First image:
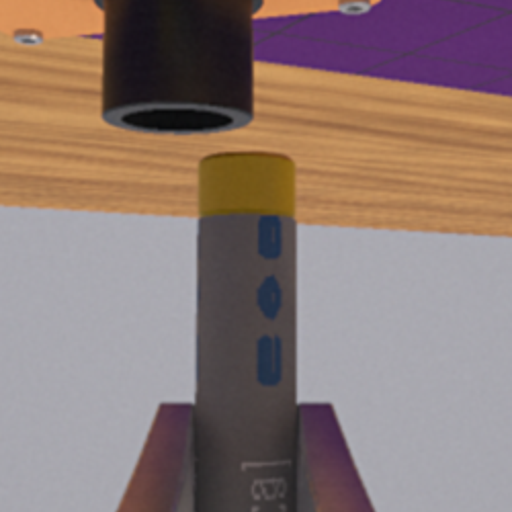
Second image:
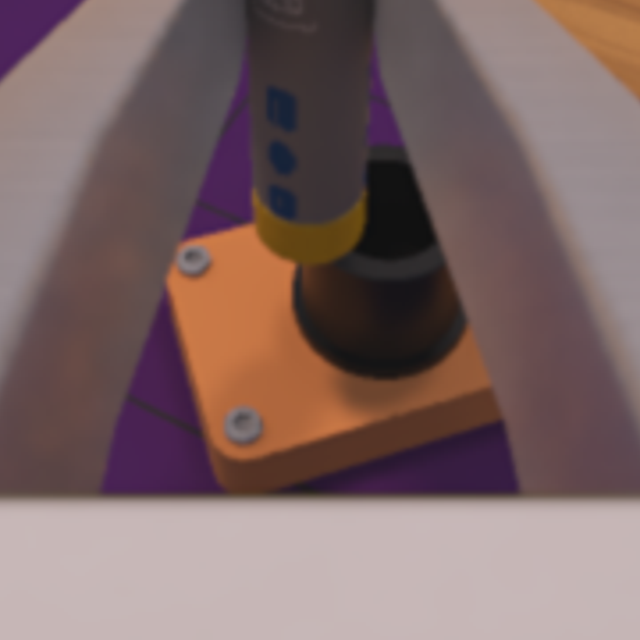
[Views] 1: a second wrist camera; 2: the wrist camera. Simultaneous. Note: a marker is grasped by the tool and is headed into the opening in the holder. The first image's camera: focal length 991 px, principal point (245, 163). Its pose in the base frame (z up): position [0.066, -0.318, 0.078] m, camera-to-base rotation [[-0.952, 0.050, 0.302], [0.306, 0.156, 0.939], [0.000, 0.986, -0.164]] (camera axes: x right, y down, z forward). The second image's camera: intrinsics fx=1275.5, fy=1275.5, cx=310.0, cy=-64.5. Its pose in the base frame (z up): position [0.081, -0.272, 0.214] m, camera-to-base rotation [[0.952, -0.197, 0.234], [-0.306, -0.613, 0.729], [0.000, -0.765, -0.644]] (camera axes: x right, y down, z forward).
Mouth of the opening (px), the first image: (177, 120)
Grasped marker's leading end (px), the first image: (247, 158)
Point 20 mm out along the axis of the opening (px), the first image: (176, 225)
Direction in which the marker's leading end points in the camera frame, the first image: [0.00, -0.99, 0.16]
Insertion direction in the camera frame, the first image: [0.00, -0.99, 0.16]
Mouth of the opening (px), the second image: (386, 208)
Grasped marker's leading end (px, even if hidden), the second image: (308, 222)
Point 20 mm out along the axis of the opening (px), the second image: (391, 129)
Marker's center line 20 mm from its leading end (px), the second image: (309, 138)
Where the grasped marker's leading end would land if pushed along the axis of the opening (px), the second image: (308, 256)
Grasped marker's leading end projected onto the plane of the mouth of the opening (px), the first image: (247, 109)
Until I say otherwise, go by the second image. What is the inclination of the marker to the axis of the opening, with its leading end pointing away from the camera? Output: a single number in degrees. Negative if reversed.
0
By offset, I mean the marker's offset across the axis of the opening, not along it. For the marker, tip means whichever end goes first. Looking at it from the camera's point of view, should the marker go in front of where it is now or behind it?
behind
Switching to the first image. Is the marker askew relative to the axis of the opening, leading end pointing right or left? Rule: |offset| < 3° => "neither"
neither
